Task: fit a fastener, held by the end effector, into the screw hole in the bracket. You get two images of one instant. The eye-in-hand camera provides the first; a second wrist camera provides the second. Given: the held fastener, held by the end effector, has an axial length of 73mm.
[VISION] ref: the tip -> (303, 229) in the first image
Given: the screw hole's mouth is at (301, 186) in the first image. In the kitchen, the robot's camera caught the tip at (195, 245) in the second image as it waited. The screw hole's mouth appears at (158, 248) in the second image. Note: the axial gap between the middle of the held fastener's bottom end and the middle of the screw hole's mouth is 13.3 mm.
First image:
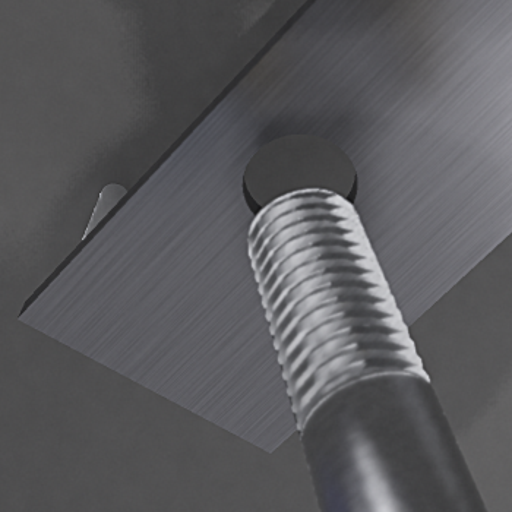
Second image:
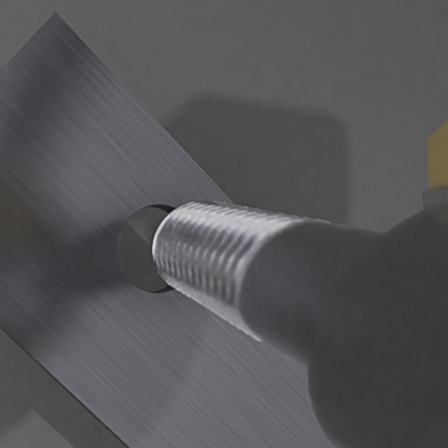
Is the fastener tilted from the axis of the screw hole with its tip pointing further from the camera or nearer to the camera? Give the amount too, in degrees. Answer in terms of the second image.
further, 11 degrees

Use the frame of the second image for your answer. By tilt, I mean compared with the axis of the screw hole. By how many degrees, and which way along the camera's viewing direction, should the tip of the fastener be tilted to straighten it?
11° toward the camera

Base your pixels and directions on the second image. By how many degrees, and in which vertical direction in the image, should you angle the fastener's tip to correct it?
10° down

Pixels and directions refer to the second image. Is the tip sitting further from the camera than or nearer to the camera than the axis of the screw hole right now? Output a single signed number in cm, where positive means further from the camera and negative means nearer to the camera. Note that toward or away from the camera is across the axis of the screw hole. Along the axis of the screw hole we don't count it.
-0.01

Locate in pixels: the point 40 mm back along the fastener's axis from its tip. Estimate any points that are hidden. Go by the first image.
(386, 465)

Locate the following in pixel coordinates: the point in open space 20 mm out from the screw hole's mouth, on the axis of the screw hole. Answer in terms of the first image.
(304, 254)

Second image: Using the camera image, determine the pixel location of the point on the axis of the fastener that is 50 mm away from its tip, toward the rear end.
(404, 326)

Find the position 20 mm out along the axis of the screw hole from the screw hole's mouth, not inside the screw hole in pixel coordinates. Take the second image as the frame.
(219, 244)

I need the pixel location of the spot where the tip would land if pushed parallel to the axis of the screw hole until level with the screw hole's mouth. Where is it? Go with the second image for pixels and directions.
(157, 248)

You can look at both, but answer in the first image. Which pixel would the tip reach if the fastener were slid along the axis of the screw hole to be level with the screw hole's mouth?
(300, 186)

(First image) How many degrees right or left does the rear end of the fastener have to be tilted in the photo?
11° left.

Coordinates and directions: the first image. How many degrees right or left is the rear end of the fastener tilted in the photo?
11° right.
